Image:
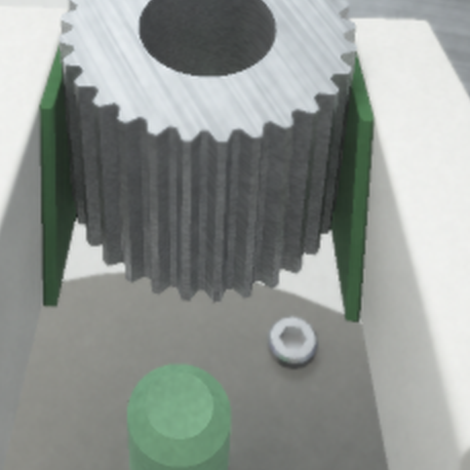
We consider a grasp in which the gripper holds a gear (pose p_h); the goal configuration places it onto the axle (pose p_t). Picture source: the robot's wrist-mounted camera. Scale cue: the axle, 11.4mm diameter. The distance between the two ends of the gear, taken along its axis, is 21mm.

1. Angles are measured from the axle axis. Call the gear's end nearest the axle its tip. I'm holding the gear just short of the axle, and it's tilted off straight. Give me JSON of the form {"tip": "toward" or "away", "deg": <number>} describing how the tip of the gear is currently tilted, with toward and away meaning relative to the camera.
{"tip": "toward", "deg": 3}

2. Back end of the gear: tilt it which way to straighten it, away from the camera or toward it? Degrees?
Toward the camera, 3°

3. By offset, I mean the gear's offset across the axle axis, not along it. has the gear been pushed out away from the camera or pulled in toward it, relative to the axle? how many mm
pushed out away from the camera, 8.0 mm

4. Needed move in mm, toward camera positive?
8.0 mm

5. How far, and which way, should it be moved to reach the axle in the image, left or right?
2.1 mm left
